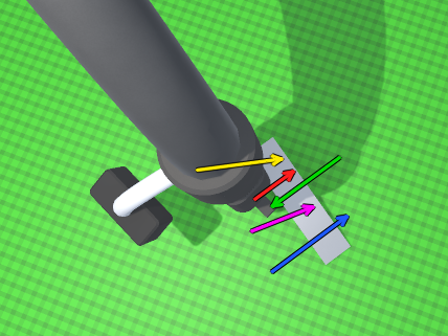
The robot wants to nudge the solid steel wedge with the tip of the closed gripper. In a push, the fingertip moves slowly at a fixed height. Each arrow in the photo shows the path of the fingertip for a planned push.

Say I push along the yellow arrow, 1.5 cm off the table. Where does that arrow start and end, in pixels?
From (197, 170) to (281, 159)

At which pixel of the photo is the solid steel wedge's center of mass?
(289, 187)

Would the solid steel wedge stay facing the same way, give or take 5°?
No.
